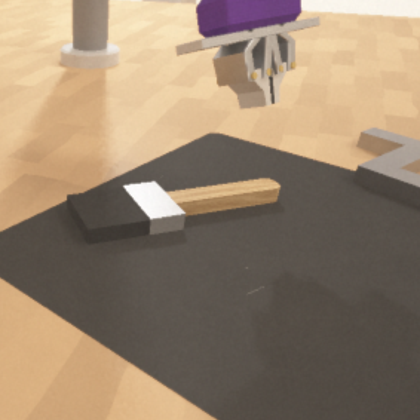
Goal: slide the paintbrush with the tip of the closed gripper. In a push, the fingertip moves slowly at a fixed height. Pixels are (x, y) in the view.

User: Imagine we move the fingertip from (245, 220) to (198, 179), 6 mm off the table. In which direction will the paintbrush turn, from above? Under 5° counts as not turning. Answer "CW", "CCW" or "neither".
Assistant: CCW
